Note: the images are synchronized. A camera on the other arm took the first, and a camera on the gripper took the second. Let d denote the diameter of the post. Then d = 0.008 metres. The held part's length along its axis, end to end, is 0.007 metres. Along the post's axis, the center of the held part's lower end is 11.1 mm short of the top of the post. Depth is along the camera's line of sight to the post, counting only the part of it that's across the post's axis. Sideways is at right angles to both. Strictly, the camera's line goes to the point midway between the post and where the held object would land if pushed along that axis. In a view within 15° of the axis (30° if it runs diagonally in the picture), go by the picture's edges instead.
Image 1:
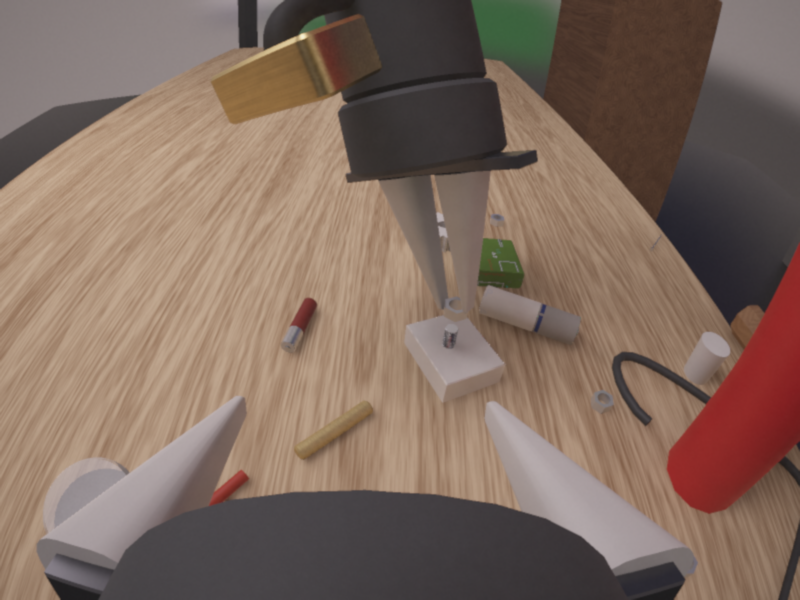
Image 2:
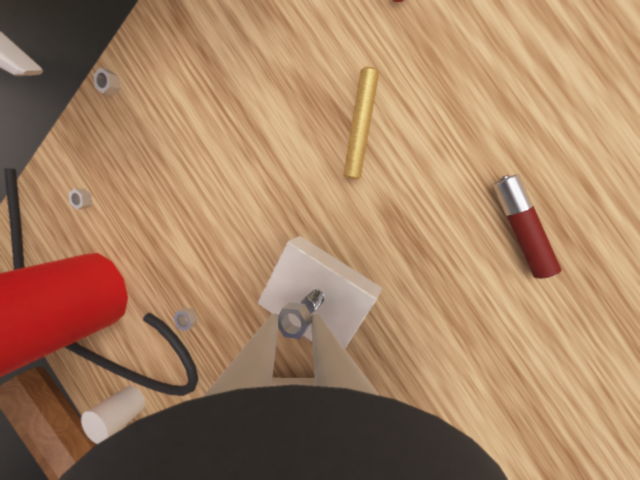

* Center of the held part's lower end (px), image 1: [455, 313]
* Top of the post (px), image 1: [451, 328]
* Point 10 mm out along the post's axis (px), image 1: [454, 315]
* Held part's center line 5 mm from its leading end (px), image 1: [456, 307]
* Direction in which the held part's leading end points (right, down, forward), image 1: [-0.07, 0.76, 0.64]
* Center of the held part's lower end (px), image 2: [297, 317]
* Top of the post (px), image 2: [307, 306]
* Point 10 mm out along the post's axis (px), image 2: [298, 315]
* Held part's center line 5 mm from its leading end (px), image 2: [292, 321]
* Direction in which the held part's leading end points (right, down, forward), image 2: [0.34, -0.18, 0.92]
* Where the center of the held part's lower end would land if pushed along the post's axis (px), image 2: [307, 307]
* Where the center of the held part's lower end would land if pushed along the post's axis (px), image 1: [452, 327]
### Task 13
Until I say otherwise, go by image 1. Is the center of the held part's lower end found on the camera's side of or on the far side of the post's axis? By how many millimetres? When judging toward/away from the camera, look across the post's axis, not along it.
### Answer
Far side, 0.2 mm
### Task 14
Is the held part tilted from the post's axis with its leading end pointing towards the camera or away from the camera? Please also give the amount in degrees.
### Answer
0.0°
